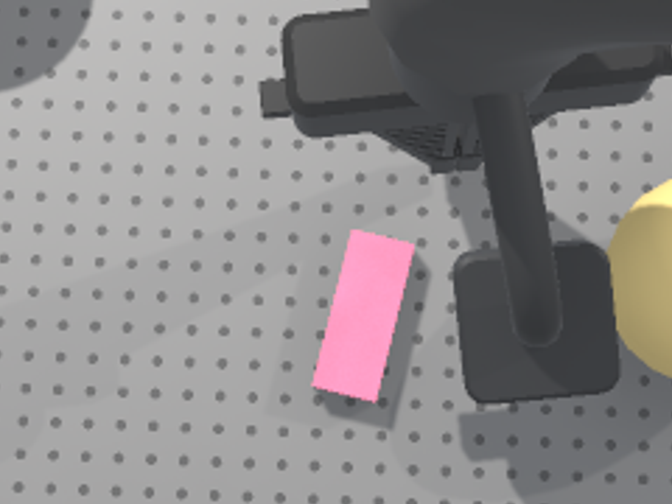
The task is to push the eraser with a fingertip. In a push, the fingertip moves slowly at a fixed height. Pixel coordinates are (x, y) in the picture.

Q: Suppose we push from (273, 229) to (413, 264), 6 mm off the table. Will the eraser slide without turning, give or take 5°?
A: No
